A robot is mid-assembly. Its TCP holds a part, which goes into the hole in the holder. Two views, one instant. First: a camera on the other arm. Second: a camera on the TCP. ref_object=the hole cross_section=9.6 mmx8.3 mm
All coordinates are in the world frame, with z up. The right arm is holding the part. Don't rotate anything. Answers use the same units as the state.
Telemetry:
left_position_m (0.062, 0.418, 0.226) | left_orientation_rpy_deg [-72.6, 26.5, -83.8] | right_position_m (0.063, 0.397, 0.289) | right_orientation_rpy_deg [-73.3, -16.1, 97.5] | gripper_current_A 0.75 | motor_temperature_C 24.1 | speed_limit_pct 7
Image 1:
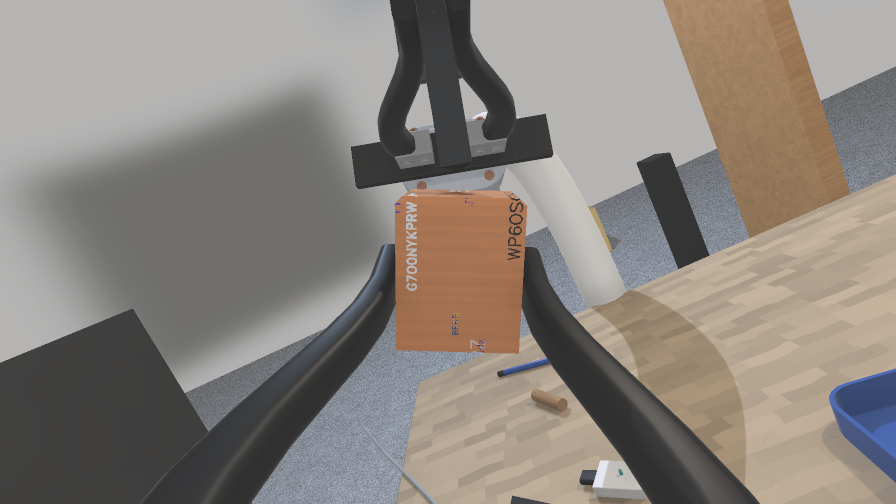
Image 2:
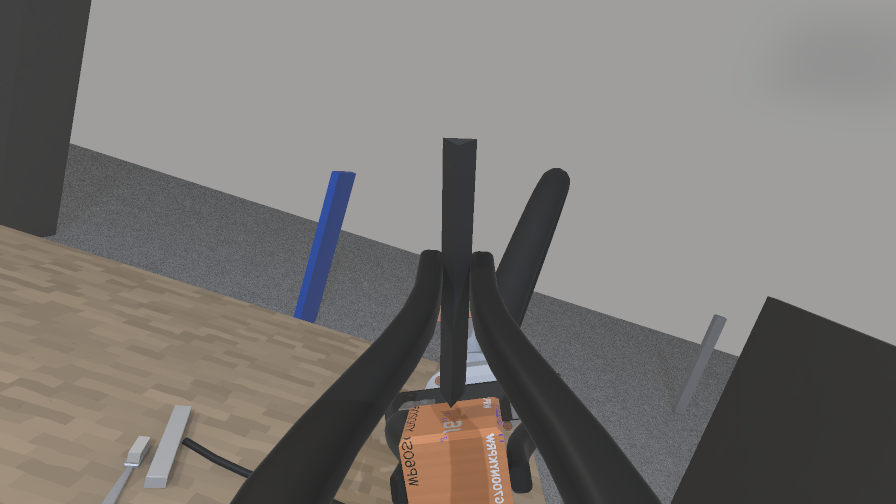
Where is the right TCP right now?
(0.063, 0.397, 0.289)
